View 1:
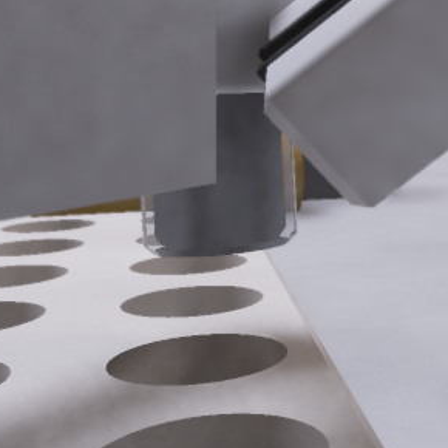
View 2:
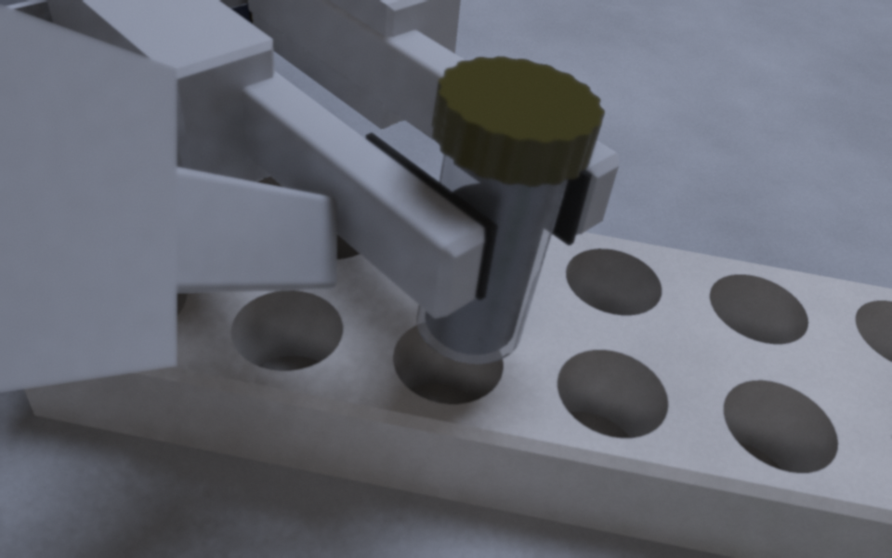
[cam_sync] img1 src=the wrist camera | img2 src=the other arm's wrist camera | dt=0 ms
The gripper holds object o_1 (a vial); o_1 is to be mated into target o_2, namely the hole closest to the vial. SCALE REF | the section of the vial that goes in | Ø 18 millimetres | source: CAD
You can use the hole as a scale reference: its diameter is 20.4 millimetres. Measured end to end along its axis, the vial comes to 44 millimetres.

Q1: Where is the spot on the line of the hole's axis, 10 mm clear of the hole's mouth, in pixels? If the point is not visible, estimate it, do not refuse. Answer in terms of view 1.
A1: x=197, y=271
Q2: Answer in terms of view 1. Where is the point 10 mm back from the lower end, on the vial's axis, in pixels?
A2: x=218, y=162
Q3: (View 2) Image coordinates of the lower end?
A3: x=468, y=328
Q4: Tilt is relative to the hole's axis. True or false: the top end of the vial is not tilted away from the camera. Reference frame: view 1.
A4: False
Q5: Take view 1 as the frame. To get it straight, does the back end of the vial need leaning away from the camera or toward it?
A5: Toward the camera
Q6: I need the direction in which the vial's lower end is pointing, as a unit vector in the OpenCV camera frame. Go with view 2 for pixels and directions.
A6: [-0.14, 0.74, 0.66]
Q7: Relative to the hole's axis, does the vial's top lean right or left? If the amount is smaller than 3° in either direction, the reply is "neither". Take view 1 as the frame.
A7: neither
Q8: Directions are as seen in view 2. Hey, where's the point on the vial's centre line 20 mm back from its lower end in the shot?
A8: x=489, y=236
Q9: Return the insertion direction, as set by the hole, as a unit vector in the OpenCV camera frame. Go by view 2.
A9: [-0.10, 0.73, 0.68]
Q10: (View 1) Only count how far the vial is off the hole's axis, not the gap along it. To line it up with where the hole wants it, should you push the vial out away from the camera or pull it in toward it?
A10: Pull in
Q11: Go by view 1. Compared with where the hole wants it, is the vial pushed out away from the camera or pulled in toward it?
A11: Pushed out
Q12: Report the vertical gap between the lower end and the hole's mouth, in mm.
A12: 12.3
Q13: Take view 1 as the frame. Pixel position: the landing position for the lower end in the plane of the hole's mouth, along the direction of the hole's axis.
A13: x=224, y=348
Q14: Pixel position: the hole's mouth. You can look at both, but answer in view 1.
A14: x=198, y=357
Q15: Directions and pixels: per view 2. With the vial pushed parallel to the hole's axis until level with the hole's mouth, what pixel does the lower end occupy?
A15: x=460, y=374
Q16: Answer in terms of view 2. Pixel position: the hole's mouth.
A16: x=448, y=359
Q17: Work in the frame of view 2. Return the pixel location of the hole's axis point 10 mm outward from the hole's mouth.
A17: x=454, y=322
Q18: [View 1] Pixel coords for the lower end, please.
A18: x=222, y=245
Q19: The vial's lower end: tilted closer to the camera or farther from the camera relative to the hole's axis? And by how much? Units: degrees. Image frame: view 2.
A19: 2° closer
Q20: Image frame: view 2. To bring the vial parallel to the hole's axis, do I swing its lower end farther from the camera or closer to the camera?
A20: Farther
